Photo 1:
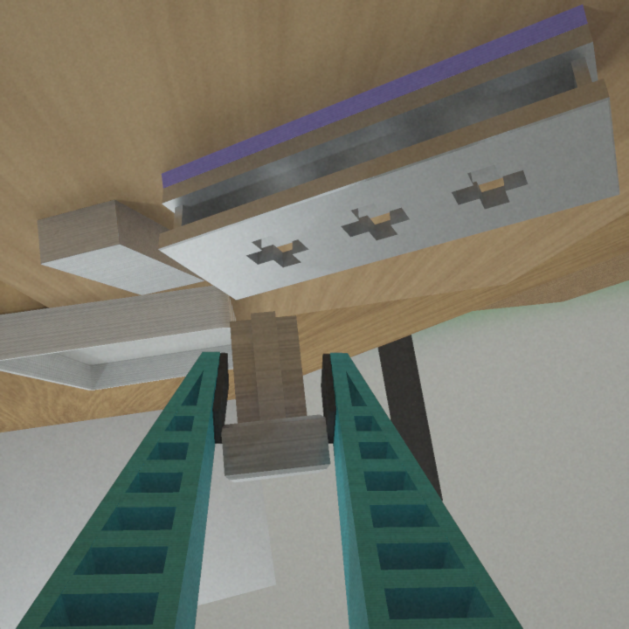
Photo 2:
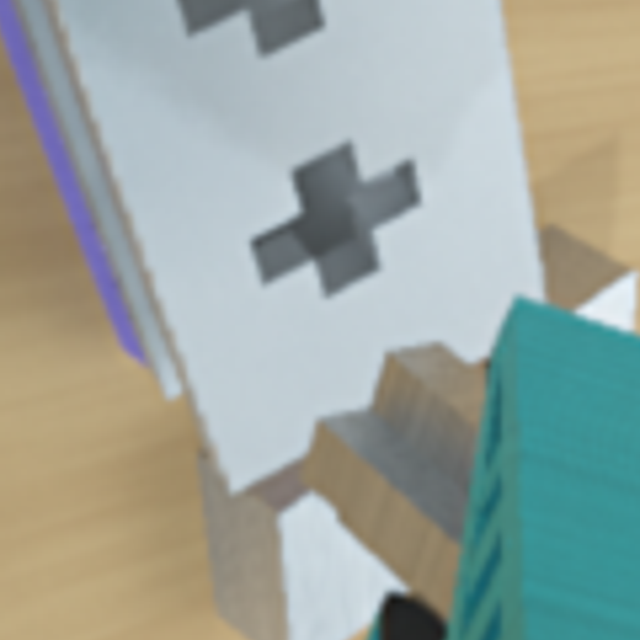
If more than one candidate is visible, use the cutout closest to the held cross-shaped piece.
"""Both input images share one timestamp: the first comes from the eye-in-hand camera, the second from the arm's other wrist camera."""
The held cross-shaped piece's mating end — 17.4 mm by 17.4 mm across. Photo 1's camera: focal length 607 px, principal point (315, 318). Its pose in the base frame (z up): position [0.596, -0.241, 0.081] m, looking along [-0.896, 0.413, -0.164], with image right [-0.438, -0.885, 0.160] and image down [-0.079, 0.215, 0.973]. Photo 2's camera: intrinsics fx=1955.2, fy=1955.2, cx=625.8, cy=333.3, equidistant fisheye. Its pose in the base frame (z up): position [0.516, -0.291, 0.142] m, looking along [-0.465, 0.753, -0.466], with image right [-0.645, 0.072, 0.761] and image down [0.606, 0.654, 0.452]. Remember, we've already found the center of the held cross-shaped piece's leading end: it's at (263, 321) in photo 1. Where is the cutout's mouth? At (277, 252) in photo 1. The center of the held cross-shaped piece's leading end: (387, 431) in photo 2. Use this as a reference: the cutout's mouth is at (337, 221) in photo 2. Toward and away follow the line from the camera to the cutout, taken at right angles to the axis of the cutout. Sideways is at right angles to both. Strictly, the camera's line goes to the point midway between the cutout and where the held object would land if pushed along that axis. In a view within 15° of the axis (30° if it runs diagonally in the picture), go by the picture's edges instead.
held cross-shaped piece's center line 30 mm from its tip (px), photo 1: (273, 435)
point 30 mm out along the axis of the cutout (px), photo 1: (278, 347)
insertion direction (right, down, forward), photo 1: [-0.03, -0.91, 0.40]
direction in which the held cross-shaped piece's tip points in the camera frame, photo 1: [-0.11, -0.96, 0.27]
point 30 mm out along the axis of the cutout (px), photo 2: (500, 421)
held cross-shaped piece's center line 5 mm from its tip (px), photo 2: (423, 464)
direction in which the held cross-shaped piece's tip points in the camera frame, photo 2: [-0.68, -0.52, 0.52]
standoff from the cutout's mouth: 26 mm
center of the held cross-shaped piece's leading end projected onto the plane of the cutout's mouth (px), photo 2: (256, 258)
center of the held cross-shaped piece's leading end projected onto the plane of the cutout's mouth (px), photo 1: (263, 238)
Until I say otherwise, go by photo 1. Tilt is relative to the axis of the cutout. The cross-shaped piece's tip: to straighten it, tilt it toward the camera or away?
Away, by 8°.
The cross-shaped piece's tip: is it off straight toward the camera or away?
Toward, by 8°.
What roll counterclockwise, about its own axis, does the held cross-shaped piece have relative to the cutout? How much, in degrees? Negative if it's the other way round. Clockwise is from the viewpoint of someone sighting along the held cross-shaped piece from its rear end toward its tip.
-31
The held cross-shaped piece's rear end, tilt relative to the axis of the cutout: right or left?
right
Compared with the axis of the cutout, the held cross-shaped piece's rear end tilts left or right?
right
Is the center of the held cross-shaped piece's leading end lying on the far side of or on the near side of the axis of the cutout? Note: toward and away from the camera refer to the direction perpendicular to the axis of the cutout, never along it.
near side
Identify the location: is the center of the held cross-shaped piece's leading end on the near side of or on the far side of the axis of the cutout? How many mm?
near side, 8 mm
